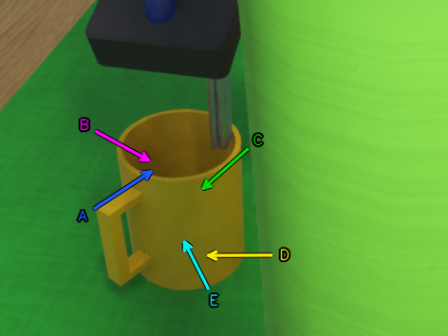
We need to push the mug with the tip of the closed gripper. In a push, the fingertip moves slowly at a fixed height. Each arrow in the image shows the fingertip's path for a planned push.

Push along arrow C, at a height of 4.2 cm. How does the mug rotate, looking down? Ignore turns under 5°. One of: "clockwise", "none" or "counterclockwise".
none
